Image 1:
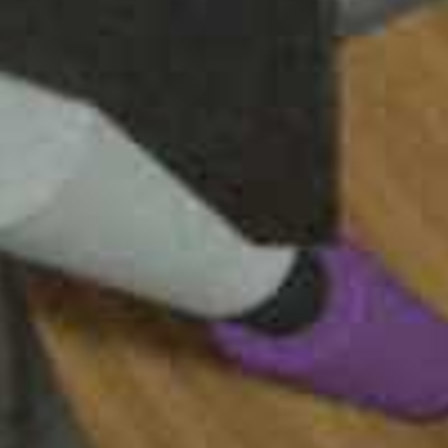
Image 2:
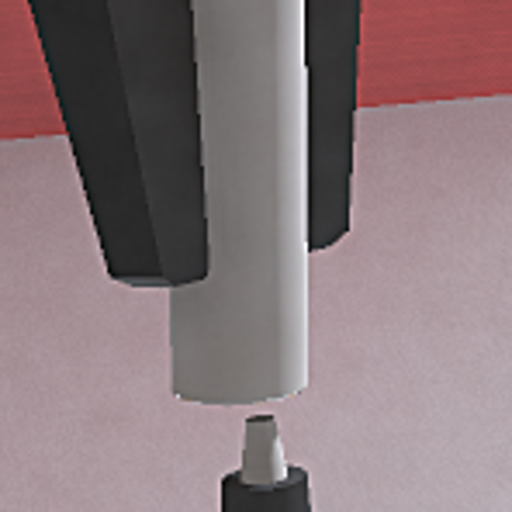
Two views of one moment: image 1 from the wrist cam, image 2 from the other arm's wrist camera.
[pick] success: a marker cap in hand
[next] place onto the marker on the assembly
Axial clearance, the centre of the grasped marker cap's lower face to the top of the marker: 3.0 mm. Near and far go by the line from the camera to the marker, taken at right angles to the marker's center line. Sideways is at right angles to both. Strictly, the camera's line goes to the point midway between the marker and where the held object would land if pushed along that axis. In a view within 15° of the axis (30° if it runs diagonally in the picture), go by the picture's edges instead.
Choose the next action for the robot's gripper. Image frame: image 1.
Swing the marker cap's tail end 2.3° away from the camera, pivoting on its leading end. Shift the marker cap 0.0011 m down in the image and 0.0016 m towards the camera. Then slide it straight on.
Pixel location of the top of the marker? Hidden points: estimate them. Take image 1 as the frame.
(235, 262)
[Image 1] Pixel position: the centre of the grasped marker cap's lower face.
(215, 235)
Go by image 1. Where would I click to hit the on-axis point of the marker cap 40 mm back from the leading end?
(24, 134)
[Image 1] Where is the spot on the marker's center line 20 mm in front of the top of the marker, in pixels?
(155, 217)
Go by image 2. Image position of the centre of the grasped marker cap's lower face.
(240, 388)
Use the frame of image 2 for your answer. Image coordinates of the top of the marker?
(260, 418)
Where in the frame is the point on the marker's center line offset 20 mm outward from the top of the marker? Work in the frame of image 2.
(249, 216)
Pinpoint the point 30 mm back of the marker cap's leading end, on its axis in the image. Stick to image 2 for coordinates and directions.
(236, 82)
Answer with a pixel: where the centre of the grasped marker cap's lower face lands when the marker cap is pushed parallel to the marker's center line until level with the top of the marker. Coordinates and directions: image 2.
(241, 418)
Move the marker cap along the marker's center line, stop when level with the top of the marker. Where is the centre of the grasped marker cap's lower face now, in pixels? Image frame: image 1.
(226, 241)
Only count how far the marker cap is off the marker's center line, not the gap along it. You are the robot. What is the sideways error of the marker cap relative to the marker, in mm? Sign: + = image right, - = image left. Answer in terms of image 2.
-1.8 mm
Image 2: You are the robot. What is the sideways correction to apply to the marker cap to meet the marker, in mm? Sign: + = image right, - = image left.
+1.8 mm
